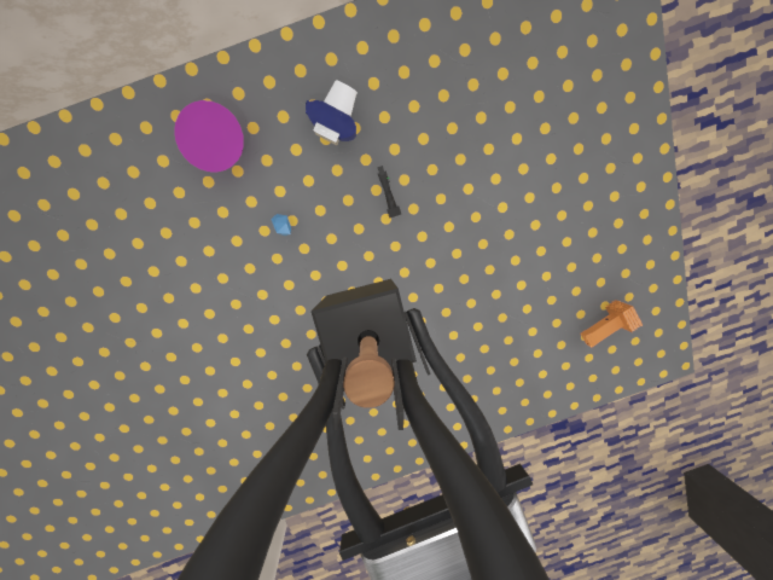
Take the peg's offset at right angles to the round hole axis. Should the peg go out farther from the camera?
No
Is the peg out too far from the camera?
Yes
